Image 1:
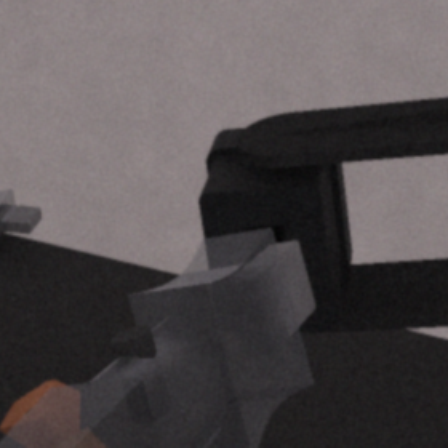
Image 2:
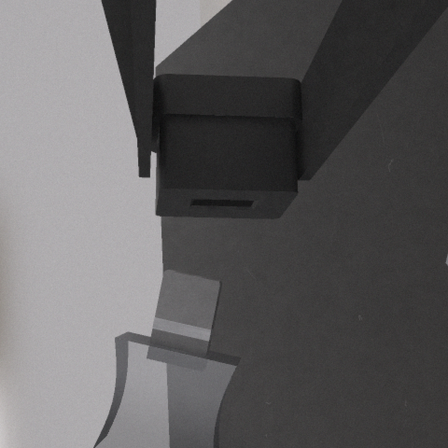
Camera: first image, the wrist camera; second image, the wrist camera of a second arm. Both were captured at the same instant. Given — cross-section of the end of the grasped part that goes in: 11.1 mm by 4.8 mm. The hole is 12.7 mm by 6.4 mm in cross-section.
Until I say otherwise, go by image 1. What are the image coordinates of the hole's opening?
(268, 261)
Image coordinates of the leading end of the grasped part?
(293, 275)
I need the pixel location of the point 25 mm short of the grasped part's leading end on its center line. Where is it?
(226, 341)
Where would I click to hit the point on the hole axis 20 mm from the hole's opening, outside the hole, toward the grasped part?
(251, 328)
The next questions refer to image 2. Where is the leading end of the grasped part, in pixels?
(193, 275)
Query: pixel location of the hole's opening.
(223, 204)
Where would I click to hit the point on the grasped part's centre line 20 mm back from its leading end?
(173, 377)
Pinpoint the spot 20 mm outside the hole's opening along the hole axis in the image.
(224, 299)
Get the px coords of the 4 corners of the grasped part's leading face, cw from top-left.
(165, 270), (169, 269), (221, 280), (219, 281)
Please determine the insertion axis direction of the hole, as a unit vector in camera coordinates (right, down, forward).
[0.01, -0.95, 0.30]
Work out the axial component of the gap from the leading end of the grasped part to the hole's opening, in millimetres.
16
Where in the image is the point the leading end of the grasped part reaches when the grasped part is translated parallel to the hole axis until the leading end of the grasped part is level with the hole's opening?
(193, 194)
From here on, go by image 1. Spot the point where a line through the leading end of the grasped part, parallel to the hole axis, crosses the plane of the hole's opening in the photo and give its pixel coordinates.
(304, 224)
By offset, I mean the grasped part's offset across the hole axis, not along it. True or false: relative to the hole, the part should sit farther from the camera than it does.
True
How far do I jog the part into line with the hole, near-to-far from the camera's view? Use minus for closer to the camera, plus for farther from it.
+9 mm
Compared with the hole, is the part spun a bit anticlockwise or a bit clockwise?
anticlockwise
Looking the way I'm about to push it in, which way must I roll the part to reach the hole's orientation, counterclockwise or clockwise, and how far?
Clockwise, 12°.
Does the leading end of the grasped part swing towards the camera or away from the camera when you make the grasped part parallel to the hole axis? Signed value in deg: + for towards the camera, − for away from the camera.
+5
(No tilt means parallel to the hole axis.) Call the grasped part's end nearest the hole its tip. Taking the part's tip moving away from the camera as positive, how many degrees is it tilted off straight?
5°
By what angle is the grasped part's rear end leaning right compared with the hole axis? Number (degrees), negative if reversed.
-17
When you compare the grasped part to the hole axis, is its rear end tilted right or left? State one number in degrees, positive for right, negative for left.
-17
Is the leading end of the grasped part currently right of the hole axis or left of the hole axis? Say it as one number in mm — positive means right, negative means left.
+5
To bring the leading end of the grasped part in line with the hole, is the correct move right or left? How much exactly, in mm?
5 mm left
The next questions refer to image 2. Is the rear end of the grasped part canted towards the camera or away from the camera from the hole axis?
Away
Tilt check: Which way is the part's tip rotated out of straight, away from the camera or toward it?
The tip is rotated 14° toward the camera.
